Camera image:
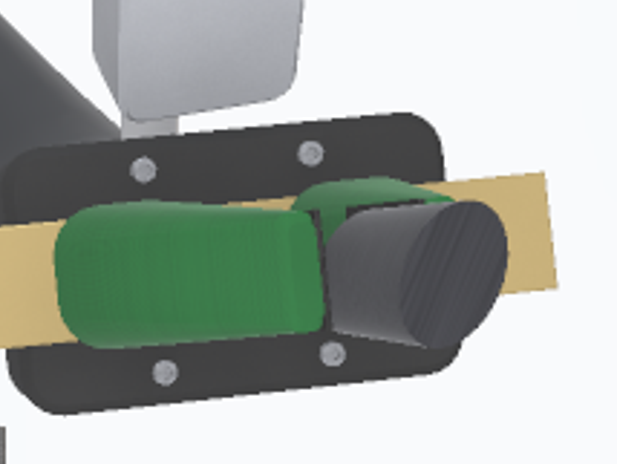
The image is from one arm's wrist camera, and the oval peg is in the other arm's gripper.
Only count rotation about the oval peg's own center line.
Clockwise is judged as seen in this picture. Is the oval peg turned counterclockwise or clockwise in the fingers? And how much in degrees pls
Clockwise, 30.1°

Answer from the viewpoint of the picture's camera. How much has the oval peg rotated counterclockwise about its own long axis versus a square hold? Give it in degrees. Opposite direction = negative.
-30.1

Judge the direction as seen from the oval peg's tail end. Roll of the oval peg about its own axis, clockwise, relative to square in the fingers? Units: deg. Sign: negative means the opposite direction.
-30.1
